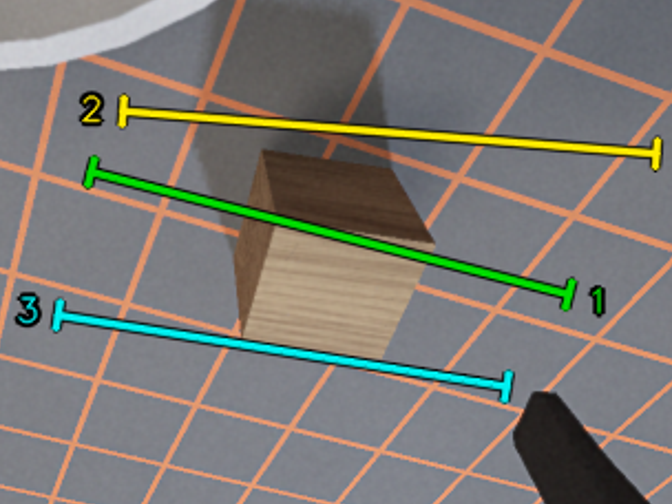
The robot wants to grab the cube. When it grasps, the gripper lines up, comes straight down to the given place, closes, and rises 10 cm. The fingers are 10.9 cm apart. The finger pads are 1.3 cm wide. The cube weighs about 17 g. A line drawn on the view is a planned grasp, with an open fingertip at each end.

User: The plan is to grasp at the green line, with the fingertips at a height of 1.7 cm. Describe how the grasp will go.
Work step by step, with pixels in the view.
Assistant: Open fingertips: [91, 172] and [568, 294]
Way in: clear.
The fingers overlap it by 1.3 cm from their tips.
Width at the pads: 3.1 cm
Once gripped, the pads press on it head-on.
Weight: about 17 g
Center of mass: [319, 251], 0.6 cm horizontally from the middle of where it's gripped
The pads can hold that.
Answer: It's held firmly, and lifts cleanly.
